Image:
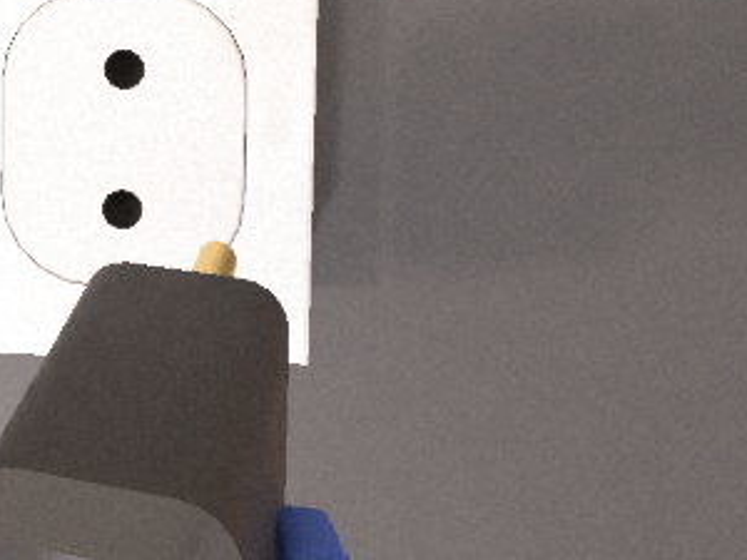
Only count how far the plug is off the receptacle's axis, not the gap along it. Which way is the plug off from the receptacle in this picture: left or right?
right

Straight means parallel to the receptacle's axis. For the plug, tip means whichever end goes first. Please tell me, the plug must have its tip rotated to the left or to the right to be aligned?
To the left.

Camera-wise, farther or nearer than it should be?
Farther

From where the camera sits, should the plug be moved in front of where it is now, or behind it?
in front

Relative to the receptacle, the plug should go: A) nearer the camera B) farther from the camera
A
